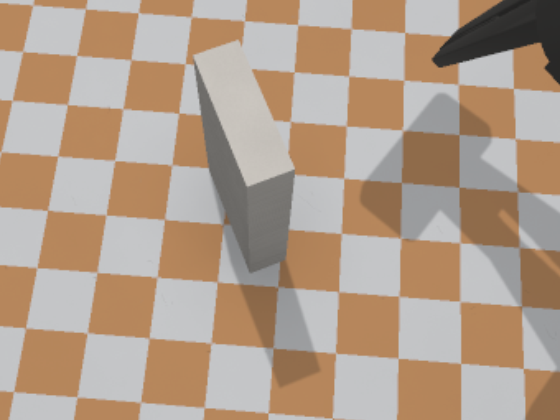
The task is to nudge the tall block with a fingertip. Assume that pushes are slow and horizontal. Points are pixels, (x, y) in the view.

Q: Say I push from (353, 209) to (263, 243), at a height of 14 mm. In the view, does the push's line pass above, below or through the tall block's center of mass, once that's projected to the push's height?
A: Below it

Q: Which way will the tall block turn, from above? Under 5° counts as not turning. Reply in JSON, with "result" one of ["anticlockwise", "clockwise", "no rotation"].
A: {"result": "clockwise"}
